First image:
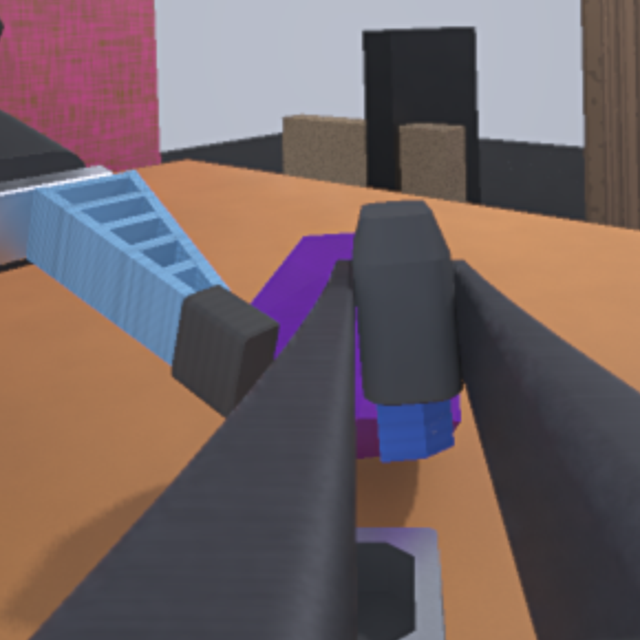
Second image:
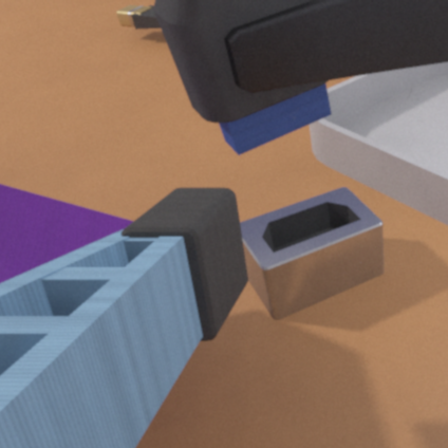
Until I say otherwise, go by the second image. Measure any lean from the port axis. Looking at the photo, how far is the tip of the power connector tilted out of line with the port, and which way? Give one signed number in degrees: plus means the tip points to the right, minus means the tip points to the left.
5°

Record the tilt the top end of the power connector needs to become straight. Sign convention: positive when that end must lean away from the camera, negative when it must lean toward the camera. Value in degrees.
5°

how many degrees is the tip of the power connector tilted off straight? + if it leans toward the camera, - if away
-5°

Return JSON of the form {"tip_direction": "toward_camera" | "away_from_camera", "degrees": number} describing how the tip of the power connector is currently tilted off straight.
{"tip_direction": "away_from_camera", "degrees": 5}

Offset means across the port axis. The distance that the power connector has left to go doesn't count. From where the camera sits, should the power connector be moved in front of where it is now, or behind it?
in front

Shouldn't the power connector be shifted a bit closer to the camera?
Yes

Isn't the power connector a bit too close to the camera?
No

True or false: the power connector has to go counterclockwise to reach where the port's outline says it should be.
False.

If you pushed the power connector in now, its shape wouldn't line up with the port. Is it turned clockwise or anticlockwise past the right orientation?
It's turned anticlockwise past it.

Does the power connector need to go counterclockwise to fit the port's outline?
No

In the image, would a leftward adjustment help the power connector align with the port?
No
